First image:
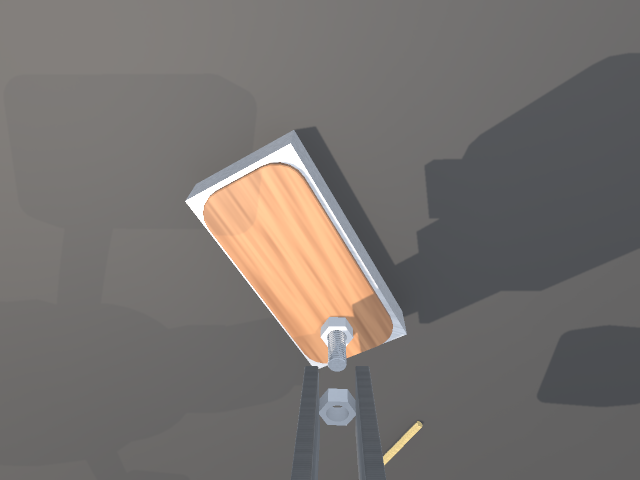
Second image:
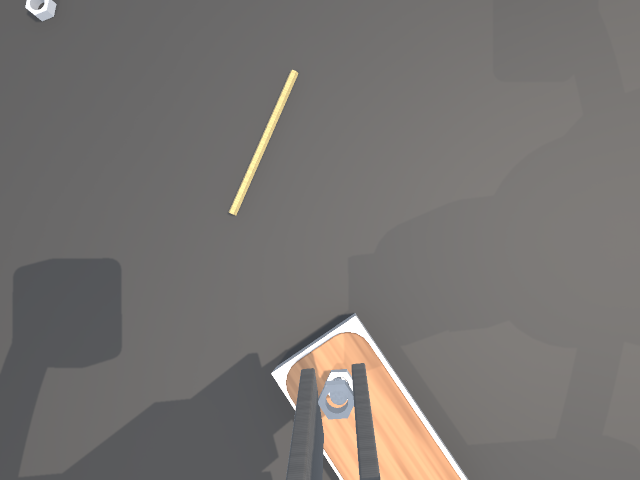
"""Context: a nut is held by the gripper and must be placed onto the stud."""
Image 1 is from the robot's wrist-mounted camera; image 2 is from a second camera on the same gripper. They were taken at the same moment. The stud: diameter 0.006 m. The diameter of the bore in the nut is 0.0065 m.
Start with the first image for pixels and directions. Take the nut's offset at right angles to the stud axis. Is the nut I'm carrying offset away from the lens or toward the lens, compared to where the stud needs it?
It's offset away from the lens.

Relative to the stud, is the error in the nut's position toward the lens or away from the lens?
Away from the lens

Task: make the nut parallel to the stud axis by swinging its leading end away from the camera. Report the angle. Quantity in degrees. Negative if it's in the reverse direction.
-1.7
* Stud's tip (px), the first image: (337,365)
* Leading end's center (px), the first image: (337,399)
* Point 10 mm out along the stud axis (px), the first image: (337,390)
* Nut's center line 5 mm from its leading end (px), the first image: (337,413)
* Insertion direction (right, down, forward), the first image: [0.03, -0.50, 0.87]
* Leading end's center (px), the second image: (337,396)
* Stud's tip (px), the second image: (338,395)
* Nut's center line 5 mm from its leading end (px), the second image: (336,401)
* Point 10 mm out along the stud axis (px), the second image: (338,404)
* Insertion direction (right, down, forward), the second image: [0.06, 0.07, 1.00]
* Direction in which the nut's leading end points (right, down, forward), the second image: [0.06, 0.04, 1.00]
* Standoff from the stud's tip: 11.3 mm
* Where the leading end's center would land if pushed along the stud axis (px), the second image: (338,387)
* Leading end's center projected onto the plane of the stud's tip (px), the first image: (337,371)

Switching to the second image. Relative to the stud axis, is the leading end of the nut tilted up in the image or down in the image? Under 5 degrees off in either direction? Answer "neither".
neither
